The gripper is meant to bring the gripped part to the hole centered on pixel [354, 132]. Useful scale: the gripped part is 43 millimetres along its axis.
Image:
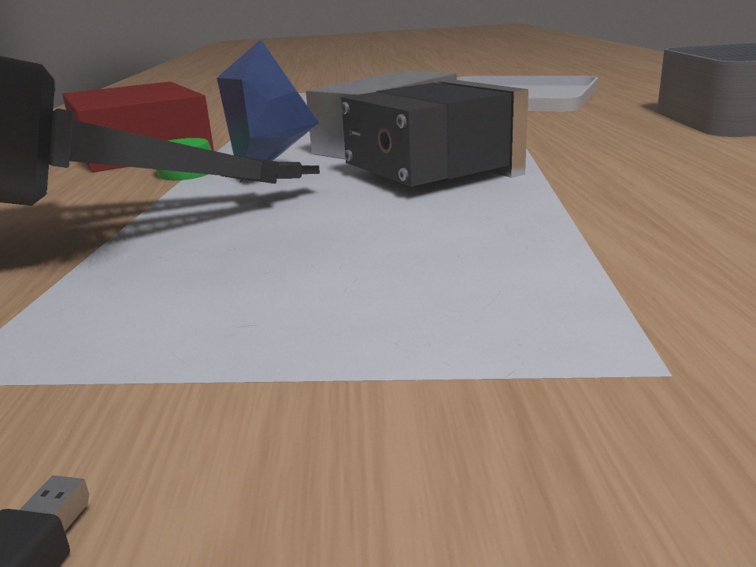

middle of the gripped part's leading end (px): x=314, y=169
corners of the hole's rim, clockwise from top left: x=349, y=126, x=360, y=129, x=360, y=138, x=349, y=135
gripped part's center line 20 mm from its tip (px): x=281, y=170
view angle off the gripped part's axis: 61°
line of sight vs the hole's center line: 61°
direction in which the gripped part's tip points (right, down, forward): [0.82, -0.11, 0.56]
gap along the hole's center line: 31 mm
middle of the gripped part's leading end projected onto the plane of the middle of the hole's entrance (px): x=362, y=159

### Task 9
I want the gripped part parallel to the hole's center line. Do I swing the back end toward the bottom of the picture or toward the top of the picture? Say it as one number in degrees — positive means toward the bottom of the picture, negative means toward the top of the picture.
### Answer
+9

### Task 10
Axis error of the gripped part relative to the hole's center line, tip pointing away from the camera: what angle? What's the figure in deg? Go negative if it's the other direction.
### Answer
+5

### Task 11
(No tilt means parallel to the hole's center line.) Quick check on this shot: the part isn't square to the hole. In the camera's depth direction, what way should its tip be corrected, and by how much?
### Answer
Toward the camera, 5°

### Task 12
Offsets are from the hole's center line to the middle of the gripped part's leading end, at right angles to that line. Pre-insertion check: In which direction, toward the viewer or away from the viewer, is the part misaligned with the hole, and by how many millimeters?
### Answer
Toward the viewer, 3 mm

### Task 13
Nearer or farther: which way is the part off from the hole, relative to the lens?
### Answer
Nearer

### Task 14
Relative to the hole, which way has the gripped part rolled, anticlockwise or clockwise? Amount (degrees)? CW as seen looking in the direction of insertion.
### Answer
anticlockwise, 9°

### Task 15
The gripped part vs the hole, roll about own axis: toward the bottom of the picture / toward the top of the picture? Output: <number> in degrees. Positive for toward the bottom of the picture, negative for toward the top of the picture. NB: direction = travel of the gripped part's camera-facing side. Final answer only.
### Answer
-9
